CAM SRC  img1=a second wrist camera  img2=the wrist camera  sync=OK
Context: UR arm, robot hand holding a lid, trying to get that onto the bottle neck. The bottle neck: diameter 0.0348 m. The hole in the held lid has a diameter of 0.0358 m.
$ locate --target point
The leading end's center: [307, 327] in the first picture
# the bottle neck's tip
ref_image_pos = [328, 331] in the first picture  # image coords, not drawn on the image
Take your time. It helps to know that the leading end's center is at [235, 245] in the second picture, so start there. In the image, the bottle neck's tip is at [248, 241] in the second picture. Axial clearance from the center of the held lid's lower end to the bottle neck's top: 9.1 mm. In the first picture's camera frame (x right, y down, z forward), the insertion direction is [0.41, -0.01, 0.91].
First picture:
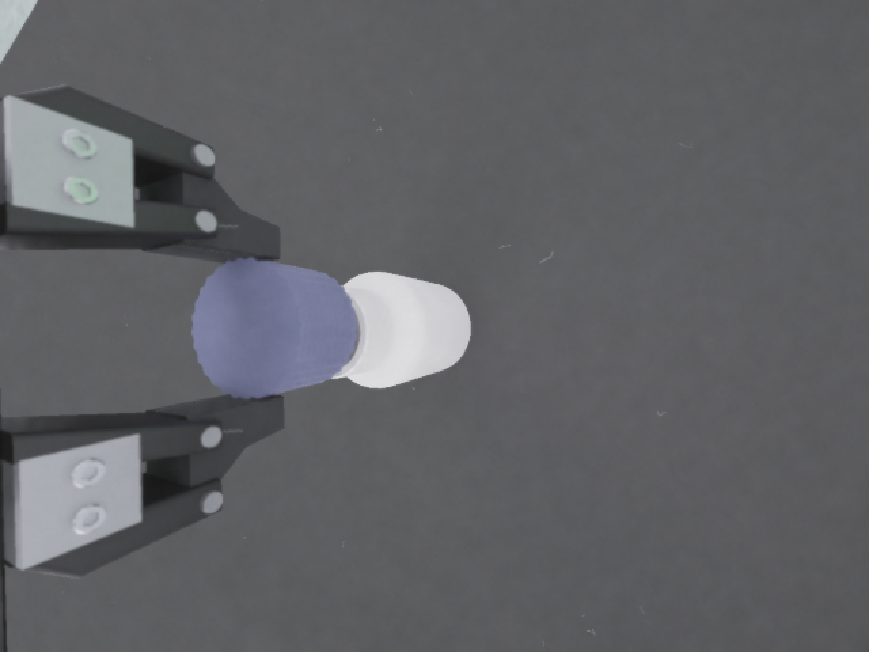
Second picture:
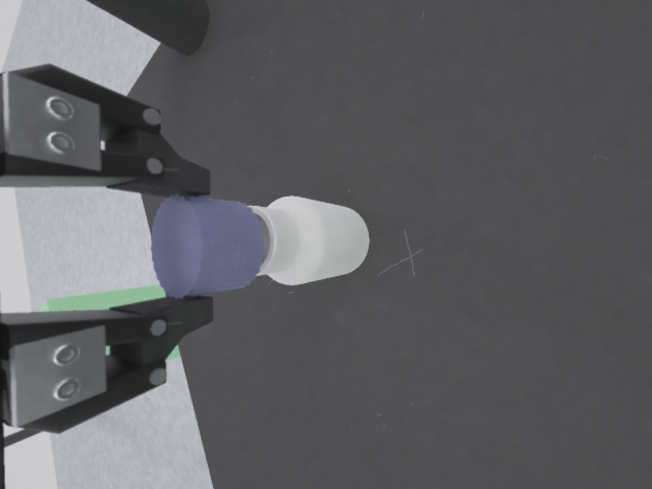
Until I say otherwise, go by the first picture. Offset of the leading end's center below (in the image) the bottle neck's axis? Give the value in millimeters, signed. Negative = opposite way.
-1.9

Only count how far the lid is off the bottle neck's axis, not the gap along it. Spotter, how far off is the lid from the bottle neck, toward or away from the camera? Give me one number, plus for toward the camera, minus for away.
-1.2 mm

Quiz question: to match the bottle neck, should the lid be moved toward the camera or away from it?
Toward it

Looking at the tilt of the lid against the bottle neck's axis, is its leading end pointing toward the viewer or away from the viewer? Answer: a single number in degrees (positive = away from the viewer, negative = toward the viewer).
4

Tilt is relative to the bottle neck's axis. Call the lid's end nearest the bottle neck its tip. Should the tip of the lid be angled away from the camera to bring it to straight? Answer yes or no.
no

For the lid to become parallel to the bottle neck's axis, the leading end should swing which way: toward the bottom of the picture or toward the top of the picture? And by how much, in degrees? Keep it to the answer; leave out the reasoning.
0°
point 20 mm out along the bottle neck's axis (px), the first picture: [286, 333]
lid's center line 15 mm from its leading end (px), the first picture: [276, 327]
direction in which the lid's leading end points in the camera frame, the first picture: [0.34, -0.01, 0.94]
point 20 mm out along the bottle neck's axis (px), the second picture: [212, 241]
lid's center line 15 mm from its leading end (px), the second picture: [204, 245]
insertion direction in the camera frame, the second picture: [0.53, -0.01, 0.85]
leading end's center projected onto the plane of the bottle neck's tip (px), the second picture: [250, 244]
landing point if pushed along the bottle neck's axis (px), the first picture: [325, 326]

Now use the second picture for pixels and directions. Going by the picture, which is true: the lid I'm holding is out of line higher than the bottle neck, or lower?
lower

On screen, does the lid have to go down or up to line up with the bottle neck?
Up
